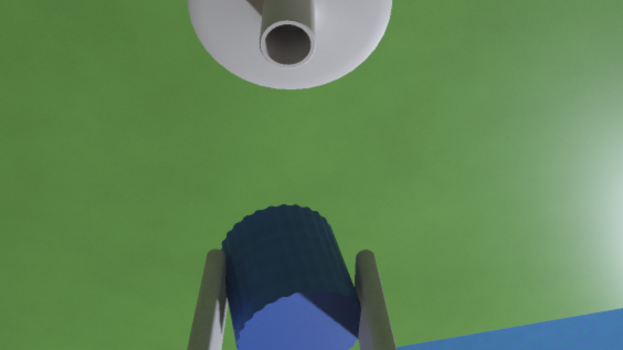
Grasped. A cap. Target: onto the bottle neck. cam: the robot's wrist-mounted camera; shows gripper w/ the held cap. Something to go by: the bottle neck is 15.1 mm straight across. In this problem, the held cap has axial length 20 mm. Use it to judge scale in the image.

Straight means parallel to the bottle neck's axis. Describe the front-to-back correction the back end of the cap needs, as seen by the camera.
Leaning away from the camera
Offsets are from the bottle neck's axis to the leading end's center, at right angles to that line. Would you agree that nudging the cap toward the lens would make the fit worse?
No
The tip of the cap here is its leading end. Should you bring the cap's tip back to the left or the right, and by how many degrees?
The right, 14°
